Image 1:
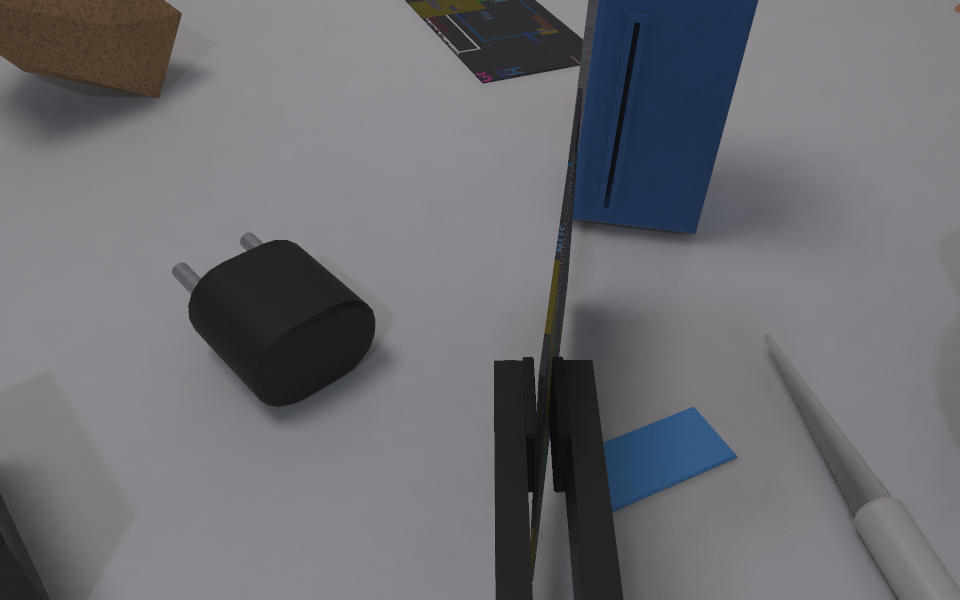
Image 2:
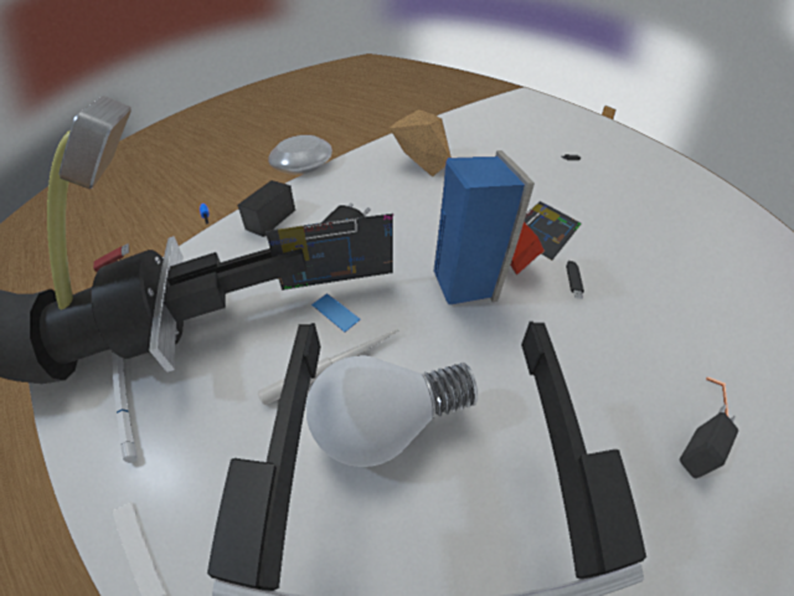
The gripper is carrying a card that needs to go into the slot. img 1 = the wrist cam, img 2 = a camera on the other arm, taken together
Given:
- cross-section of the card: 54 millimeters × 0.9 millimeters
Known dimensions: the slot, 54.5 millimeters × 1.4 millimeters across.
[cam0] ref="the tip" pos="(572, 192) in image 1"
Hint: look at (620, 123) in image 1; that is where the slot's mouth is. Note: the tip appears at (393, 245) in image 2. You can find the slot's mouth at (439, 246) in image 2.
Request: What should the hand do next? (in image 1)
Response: Turn the card 3° clockwise, as seen from its tail end. Move the card 10.2 mm to the right and 1.6 mm nearer to the camera. Then push it straight in.
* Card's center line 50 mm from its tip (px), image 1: (554, 337)
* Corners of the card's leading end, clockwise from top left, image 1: (578, 93), (582, 93), (568, 275), (564, 275)
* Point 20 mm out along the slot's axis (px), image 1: (618, 164)
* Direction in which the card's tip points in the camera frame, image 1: [0.15, -0.65, 0.74]
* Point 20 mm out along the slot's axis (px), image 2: (411, 249)
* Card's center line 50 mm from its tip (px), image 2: (323, 255)
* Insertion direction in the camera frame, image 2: [0.97, -0.16, 0.16]
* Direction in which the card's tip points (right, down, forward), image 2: [0.97, -0.16, 0.17]
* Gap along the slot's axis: 31.2 mm
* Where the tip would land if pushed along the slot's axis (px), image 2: (434, 239)
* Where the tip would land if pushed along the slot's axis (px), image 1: (581, 126)
